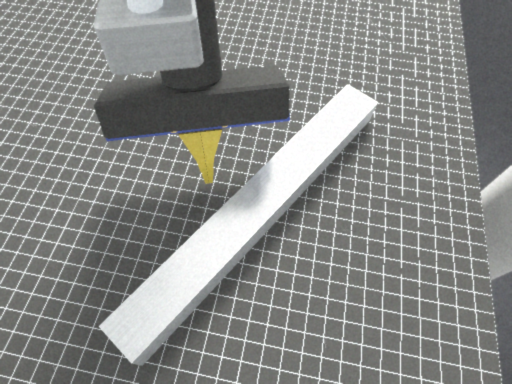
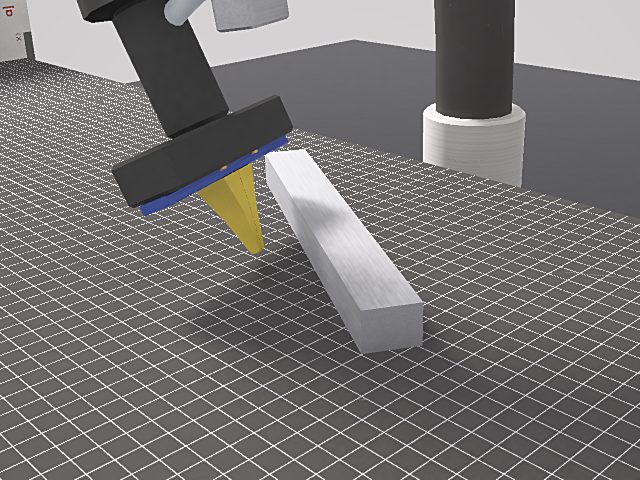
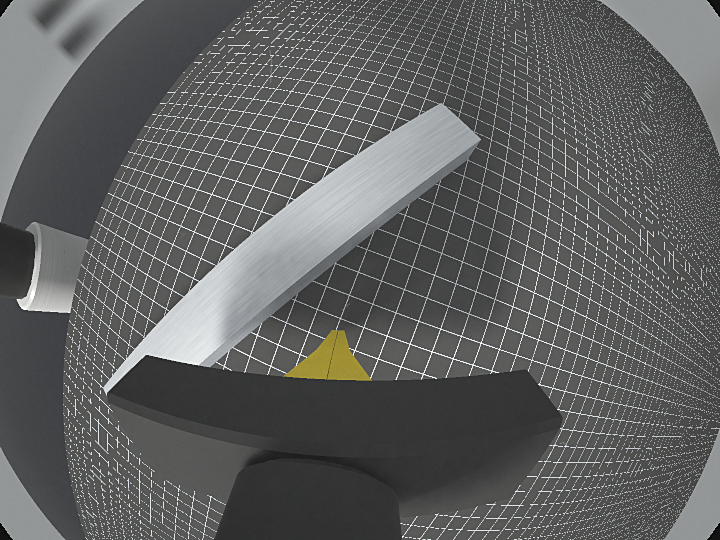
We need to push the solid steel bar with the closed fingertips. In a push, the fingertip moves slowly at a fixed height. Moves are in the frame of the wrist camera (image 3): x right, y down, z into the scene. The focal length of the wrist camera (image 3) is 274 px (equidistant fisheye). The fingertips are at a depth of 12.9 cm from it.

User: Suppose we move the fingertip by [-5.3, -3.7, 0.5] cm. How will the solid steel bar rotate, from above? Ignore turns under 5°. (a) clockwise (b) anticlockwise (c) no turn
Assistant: c
